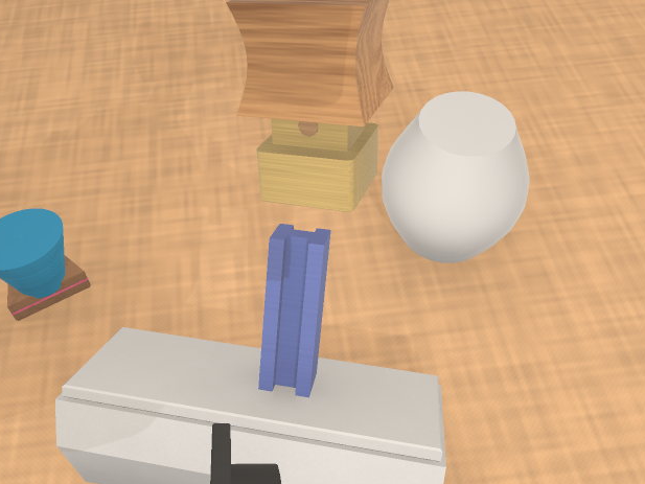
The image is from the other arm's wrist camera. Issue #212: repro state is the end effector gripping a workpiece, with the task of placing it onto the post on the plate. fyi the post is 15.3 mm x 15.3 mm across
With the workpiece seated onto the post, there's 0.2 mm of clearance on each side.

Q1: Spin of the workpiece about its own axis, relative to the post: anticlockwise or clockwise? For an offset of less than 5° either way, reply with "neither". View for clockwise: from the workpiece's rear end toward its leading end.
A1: clockwise
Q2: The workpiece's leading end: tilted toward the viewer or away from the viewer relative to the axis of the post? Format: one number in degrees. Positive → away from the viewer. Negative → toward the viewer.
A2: 13
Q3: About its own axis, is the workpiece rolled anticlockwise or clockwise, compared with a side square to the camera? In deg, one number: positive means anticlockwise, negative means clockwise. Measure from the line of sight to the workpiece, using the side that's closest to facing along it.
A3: -19
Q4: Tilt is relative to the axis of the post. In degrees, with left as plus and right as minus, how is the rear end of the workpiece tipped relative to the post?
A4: +7°
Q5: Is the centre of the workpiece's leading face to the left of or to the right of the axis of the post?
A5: right
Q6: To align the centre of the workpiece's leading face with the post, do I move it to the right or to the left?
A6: left
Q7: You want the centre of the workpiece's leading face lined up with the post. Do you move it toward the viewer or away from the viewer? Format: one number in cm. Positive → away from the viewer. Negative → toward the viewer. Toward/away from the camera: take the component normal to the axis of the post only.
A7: 0.3
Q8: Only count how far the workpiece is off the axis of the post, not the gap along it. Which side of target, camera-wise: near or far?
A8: Near.
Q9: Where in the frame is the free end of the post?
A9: (301, 233)
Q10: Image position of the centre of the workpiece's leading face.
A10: (320, 185)
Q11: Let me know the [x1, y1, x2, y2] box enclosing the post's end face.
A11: [269, 224, 330, 244]
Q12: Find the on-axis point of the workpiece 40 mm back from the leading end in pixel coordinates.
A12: (316, 37)
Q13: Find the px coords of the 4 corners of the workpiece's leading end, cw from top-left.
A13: (292, 162), (378, 171), (353, 213), (258, 201)
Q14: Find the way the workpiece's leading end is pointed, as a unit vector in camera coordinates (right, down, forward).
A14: [0.05, 0.86, 0.50]
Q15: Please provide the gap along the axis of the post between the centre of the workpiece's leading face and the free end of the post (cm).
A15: 1.5 cm
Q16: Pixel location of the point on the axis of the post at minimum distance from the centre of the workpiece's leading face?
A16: (305, 181)
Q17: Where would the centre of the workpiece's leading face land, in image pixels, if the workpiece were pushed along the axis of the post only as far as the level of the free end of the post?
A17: (315, 238)
